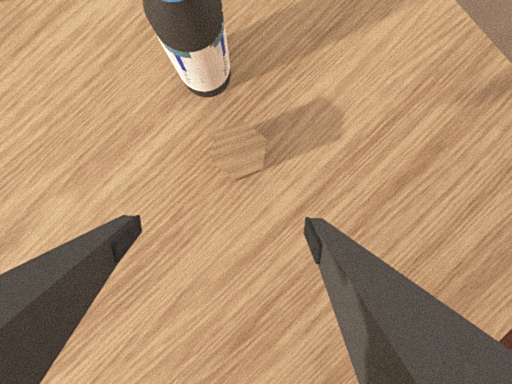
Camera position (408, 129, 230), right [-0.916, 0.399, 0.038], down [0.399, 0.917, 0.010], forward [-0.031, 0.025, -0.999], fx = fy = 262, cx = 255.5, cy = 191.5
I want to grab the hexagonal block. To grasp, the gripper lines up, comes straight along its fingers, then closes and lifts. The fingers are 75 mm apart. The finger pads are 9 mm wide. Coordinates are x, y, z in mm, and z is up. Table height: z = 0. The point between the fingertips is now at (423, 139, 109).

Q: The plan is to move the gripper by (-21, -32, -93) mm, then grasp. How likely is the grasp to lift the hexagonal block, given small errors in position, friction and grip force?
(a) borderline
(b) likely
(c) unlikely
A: b
